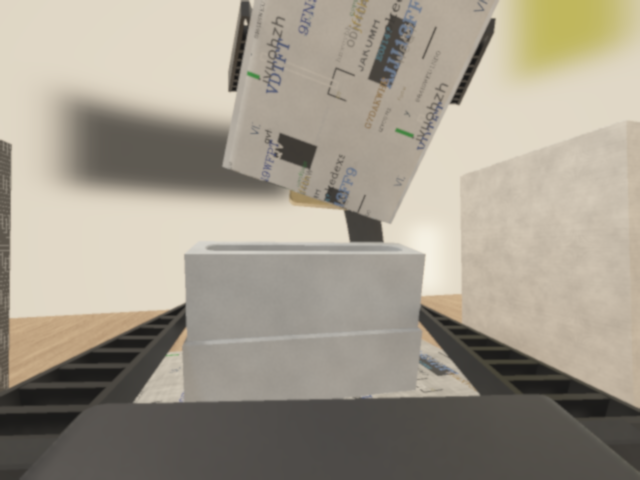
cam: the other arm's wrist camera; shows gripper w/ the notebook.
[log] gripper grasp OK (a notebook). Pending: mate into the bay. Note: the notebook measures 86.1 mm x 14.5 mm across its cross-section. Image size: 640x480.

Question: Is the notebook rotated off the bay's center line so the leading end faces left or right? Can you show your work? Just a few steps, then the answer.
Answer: Leading end at (311, 193)
50 mm back along its center line: (347, 85)
If it were straight, that would be at (315, 85)
The difference has a component of 30.4 px right
At about 2.22 px/mm, that's 30.4 / 2.22 = 13.7 mm
Its rear end leans asin(13.7 / 50) = 16° that way, so its leading end points left
Final answer: Left
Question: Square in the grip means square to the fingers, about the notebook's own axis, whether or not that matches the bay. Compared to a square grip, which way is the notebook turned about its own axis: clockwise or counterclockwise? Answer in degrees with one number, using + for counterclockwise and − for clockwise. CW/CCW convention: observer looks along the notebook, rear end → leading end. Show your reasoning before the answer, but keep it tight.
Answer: Across its leading end, its midline runs from (227, 164) to (389, 220)
Square in the fingers, that would run from (226, 165) to (388, 218)
So it's rolled about 4° clockwise
Final answer: -4
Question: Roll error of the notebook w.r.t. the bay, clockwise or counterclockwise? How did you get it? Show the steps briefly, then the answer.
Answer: Across its leading end, its midline runs from (227, 164) to (389, 220)
Matched to the bay, that would run from (223, 168) to (385, 214)
So it's rolled about 11° clockwise
Final answer: Clockwise
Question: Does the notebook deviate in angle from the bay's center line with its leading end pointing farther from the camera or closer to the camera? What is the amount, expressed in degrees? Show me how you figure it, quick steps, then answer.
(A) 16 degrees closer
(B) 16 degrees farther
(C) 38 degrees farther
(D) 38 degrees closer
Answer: If it were straight, the notebook would be seen about 90° from end-on
It's seen about 74° from end-on
Its rear end leans 90 - 74 = 16° closer to the camera, so its leading end points farther from the camera
Final answer: B
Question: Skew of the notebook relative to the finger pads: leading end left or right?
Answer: Left
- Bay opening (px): (310, 247)
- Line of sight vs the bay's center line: 79 degrees
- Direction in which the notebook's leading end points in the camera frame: [-0.32, 0.85, 0.41]
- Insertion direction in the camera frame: [-0.05, 0.98, 0.17]
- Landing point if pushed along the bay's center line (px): (309, 240)
